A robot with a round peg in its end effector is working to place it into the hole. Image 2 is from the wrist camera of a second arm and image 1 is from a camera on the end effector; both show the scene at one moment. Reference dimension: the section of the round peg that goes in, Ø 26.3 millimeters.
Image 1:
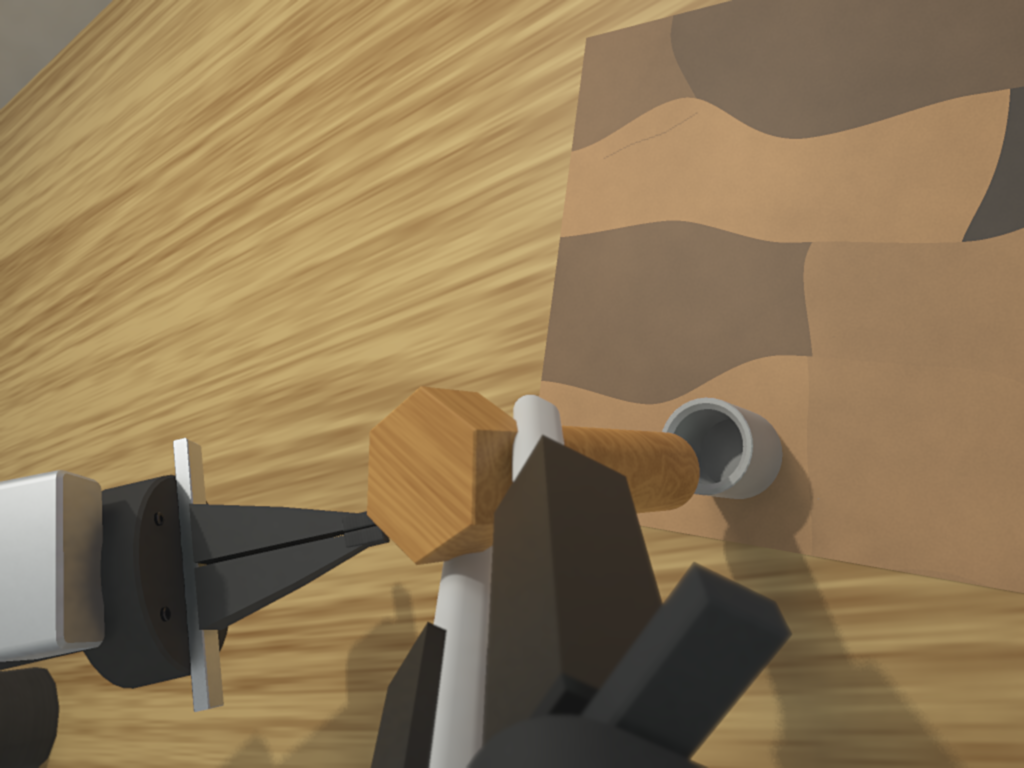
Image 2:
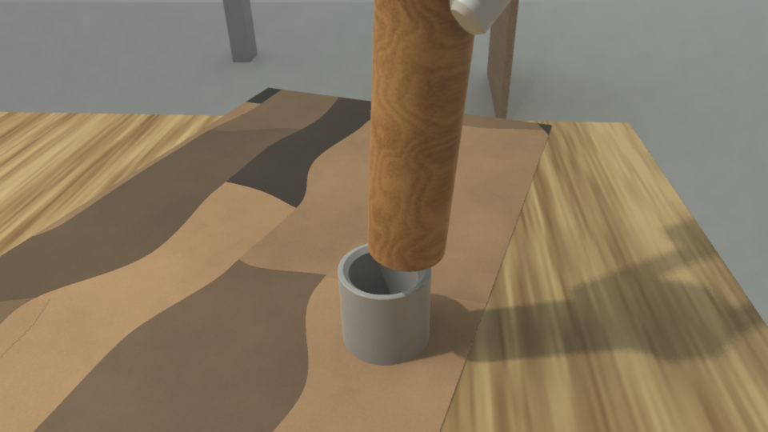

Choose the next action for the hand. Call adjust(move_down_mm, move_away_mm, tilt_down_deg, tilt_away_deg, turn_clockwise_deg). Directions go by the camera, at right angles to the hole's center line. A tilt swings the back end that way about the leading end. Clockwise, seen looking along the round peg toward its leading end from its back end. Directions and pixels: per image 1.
adjust(-11.3, -5.3, -5, -3, 0)
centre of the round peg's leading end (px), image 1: (663, 471)
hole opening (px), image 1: (704, 445)
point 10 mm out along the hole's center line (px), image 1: (692, 443)
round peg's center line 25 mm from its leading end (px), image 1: (624, 471)
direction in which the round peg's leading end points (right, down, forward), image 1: [0.64, 0.09, 0.77]
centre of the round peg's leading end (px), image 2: (406, 245)
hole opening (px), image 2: (384, 267)
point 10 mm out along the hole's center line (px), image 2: (383, 245)
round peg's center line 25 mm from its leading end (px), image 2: (411, 183)
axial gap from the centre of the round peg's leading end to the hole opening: 17.0 mm
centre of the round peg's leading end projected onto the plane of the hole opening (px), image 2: (406, 284)
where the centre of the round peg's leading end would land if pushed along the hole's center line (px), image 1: (684, 474)
